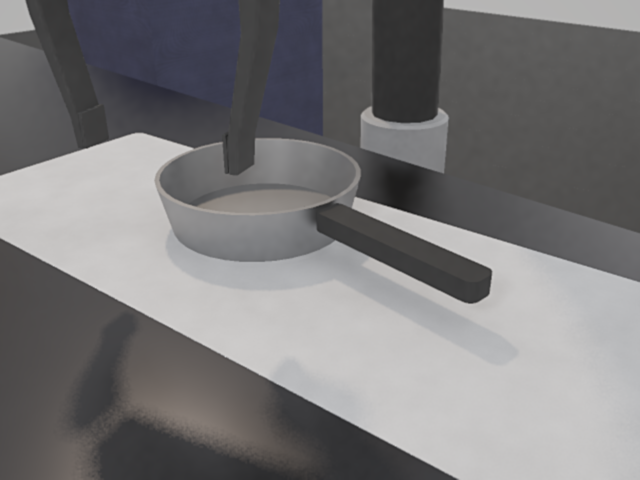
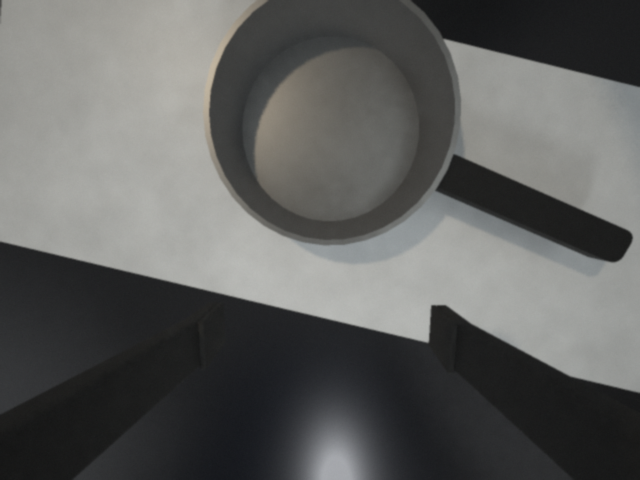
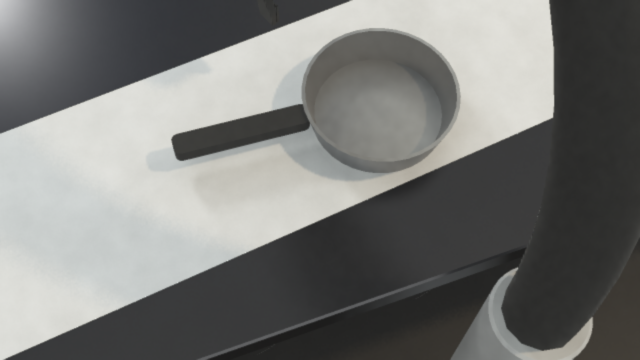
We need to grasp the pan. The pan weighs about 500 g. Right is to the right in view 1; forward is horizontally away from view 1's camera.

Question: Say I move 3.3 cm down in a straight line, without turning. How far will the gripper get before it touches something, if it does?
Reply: All the way
